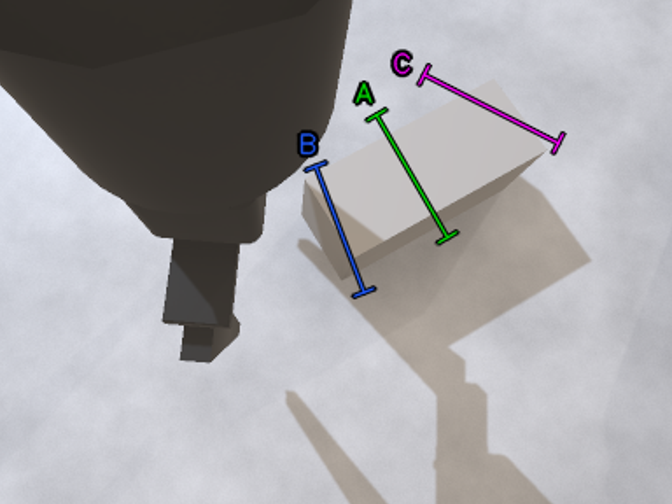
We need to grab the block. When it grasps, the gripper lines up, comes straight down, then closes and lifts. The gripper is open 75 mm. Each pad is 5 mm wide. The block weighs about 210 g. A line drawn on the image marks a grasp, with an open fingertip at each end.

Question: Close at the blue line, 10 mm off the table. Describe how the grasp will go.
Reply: It's held firmly, and lifts cleanly.
